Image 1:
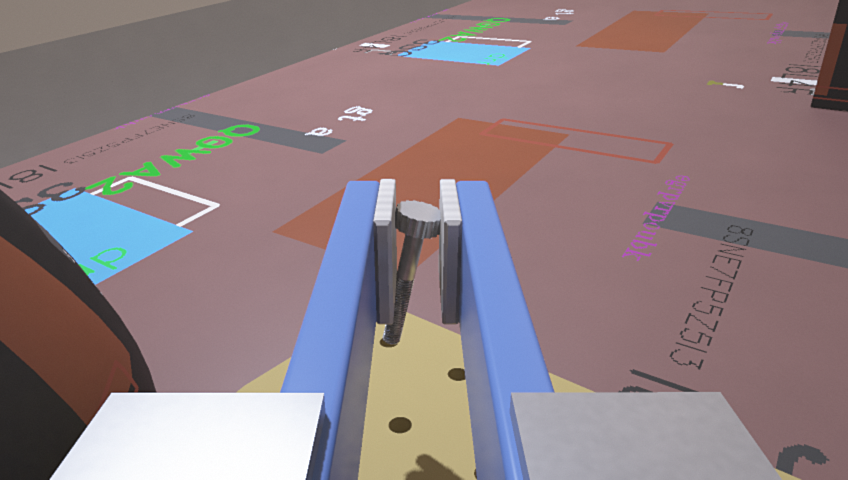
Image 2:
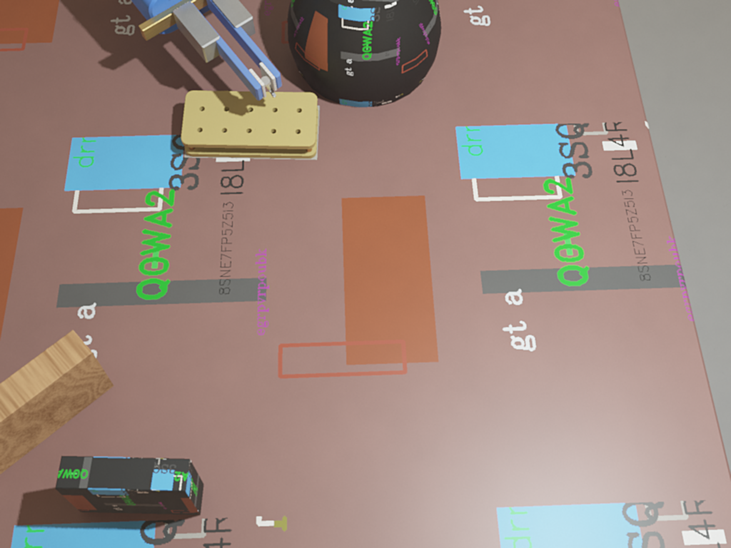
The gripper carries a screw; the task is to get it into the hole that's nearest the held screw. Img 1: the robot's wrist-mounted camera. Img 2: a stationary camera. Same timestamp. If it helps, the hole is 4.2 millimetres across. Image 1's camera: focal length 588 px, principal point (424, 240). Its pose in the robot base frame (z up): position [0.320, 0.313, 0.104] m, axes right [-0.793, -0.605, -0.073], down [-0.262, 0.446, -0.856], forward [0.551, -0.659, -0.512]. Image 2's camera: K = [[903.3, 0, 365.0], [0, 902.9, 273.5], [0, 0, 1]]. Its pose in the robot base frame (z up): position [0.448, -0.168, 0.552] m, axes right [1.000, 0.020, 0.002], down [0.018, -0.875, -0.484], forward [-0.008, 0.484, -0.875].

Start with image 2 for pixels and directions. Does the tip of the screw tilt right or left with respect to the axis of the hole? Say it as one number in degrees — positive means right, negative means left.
11

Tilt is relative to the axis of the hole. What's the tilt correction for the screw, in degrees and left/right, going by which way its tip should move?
11° left
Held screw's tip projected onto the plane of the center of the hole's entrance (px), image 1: (393, 424)
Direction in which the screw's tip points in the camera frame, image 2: [0.17, 0.26, 0.95]
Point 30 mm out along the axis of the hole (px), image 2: (271, 87)
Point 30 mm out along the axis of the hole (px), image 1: (397, 275)

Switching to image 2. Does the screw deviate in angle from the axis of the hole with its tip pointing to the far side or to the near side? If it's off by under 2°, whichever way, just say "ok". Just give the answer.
Far side
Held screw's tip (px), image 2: (274, 95)
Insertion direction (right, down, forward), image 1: [-0.01, 0.91, 0.42]
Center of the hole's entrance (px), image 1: (400, 424)
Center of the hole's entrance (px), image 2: (275, 109)
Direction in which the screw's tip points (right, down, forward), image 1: [-0.21, 0.88, 0.43]
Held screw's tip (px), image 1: (391, 339)
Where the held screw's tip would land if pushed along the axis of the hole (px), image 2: (276, 109)
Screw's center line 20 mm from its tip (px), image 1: (415, 231)

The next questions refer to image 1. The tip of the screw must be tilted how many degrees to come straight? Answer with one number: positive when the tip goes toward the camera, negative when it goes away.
+2°

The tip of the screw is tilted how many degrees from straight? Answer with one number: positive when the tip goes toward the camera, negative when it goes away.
-2°
